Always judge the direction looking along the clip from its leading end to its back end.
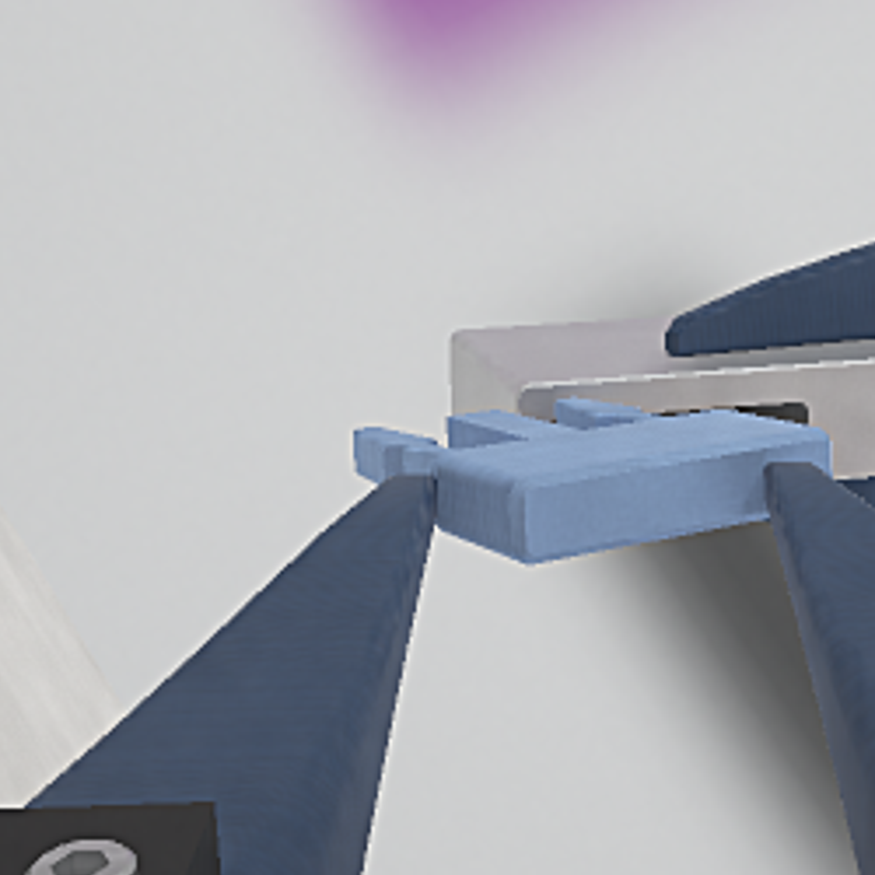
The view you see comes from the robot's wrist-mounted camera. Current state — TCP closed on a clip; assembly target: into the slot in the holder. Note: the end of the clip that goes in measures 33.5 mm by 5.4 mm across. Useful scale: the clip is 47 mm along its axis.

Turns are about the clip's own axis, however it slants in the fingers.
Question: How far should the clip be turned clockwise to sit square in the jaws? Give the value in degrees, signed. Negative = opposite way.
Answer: -1
